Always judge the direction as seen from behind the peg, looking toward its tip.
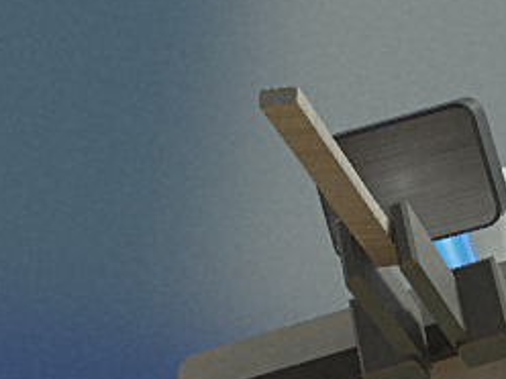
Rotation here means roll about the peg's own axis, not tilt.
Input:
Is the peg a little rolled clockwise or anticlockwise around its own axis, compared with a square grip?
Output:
anticlockwise
